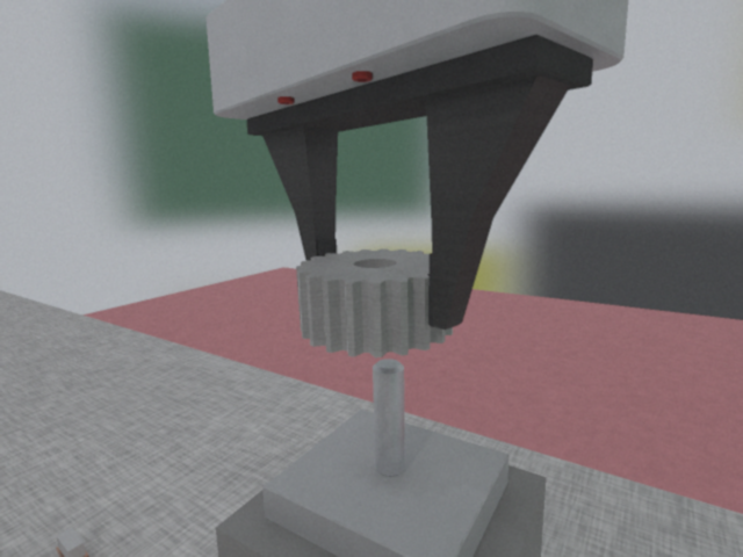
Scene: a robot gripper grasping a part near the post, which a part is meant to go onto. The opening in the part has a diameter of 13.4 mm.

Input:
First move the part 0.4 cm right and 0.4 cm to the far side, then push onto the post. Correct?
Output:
Not yet. Tilt the part's top 2° to the far side, pivoting on its bottom. Then make that move, and slide it straight on.
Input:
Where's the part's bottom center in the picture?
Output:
(376, 325)
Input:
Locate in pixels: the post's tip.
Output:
(388, 363)
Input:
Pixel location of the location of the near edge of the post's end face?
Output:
(388, 368)
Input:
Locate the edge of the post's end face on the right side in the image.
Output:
(400, 363)
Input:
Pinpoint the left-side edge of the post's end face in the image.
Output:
(376, 363)
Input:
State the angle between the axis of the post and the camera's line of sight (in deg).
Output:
67°
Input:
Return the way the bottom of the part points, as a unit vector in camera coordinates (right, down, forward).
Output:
[0.03, 0.97, 0.24]
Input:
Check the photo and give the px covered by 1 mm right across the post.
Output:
3.0
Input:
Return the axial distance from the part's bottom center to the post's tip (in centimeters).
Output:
1.5 cm
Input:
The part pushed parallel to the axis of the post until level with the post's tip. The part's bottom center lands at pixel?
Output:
(377, 368)
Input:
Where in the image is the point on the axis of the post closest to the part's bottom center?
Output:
(387, 322)
